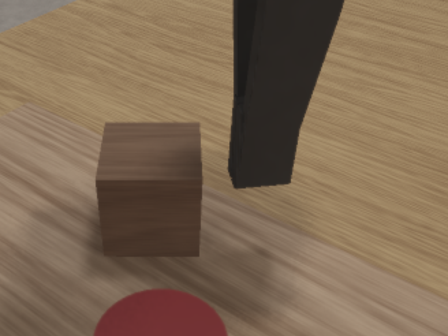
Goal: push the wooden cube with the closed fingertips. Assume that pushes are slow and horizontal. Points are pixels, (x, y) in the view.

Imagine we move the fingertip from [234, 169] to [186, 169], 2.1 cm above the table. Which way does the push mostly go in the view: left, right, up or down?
left

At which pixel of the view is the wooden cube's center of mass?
[151, 189]

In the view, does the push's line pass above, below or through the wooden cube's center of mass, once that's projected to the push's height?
Above it

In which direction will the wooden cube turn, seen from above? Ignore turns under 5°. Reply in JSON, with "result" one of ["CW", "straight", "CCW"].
{"result": "CCW"}
